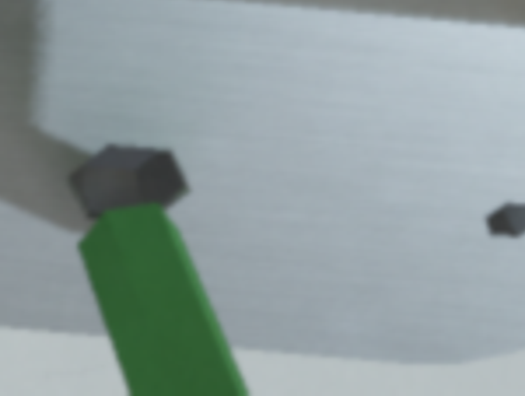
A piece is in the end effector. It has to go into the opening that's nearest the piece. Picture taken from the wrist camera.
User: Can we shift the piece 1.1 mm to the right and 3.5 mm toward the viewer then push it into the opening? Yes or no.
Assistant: No. Tilt the piece's tail end 9° to the left and 4° toward the viewer, pivoting on its tip. Twist it 7° clockwise, as seen from its tail end. Then make that move, and push it straight in.
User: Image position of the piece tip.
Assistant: (127, 236)
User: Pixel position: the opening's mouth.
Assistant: (128, 184)
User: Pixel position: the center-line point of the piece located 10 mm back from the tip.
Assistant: (171, 349)
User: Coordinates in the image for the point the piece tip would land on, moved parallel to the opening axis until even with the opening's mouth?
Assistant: (122, 211)
